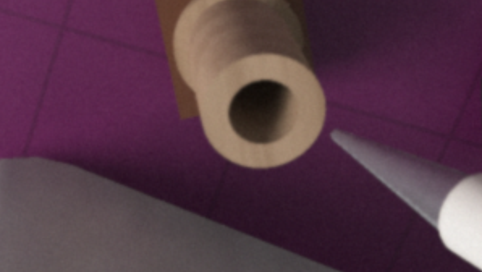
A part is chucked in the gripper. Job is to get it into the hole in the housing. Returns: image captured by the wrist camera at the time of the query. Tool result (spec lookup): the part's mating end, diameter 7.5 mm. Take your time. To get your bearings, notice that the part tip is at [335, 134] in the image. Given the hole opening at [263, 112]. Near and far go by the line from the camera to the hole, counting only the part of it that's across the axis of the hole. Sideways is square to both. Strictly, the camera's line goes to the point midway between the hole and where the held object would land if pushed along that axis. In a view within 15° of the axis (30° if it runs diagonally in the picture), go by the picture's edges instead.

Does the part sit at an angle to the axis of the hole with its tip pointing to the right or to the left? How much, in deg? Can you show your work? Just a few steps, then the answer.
Tip at [335, 134]
20 mm back along its center line: [432, 189]
If it were straight, that would be at [374, 207]
The difference has a component of 61.6 px to the right
At about 8.93 px/mm, that's 61.6 / 8.93 = 6.9 mm
Its back end leans asin(6.9 / 20) = 20° that way, so its tip points to the left
So: 20° left
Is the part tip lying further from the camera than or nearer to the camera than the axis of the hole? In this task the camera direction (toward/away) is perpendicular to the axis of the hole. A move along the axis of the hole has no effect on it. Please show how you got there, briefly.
Tip at [335, 134], hole at [263, 112]
Gap along the axis ≈ 6.4 mm
Pushed straight in, it lands at [325, 114]
Its miss has a component of 26.9 px further from the camera
Scale that way ≈ 6.54 px/mm
Offset = 26.9 / 6.54 = 4.1 mm
So: further
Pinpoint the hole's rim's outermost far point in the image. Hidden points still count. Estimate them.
[276, 141]
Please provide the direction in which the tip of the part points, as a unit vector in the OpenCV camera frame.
[-0.32, -0.24, 0.92]
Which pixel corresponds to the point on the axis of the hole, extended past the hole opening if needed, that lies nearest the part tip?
[270, 131]
